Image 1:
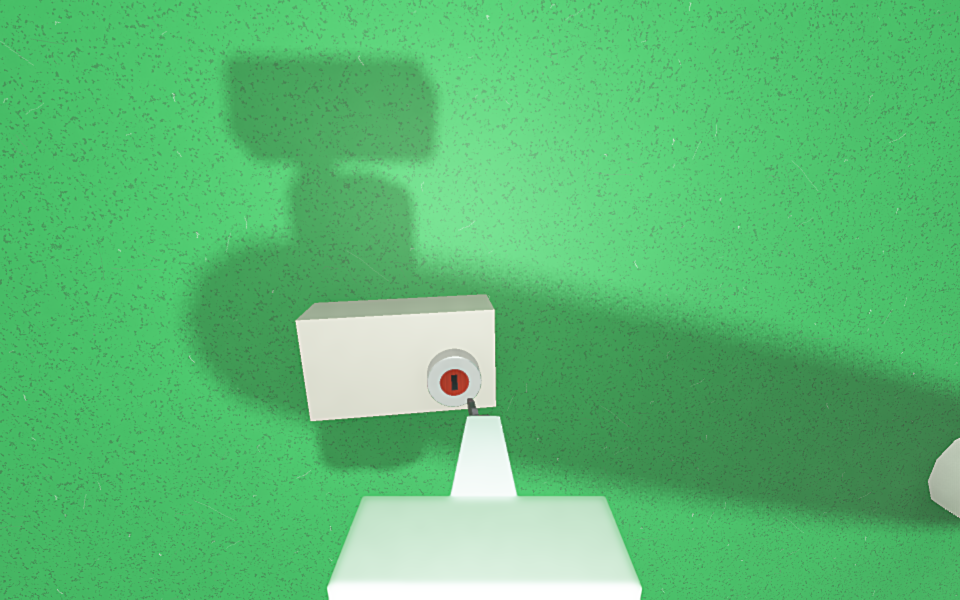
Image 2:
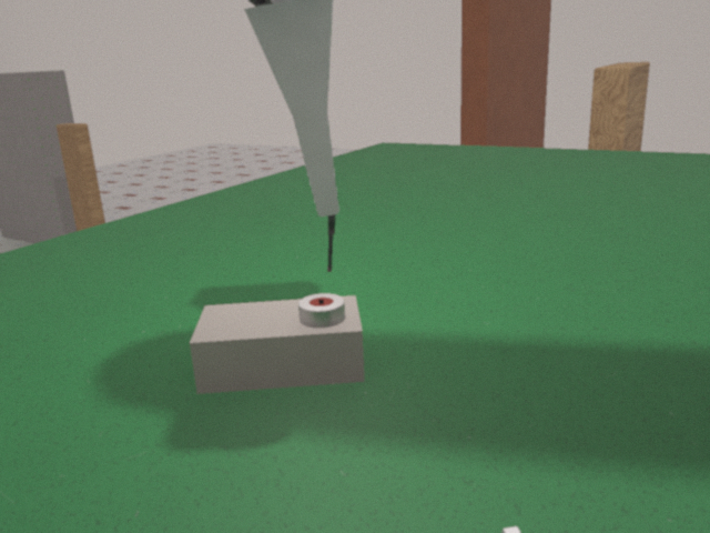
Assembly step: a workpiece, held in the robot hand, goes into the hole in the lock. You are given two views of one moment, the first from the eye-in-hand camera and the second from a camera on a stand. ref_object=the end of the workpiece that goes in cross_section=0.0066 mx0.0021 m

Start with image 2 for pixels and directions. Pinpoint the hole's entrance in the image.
(321, 301)

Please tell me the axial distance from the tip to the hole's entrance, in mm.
16.0 mm

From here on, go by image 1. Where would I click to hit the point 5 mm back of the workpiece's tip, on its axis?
(472, 407)

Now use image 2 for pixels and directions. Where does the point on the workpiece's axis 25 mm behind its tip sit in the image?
(331, 223)

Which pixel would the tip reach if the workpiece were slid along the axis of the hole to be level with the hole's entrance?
(331, 301)

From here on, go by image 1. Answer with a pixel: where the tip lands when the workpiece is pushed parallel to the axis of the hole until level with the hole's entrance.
(466, 381)

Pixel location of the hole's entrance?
(454, 382)

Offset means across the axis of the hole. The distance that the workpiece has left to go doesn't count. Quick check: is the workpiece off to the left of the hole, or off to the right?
It's off to the right.

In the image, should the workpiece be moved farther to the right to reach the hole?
No

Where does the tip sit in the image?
(469, 400)

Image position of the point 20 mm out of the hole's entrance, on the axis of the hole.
(457, 406)

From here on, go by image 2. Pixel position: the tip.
(329, 271)

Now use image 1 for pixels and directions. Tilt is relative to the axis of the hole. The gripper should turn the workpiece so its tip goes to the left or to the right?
So the tip goes to the right.
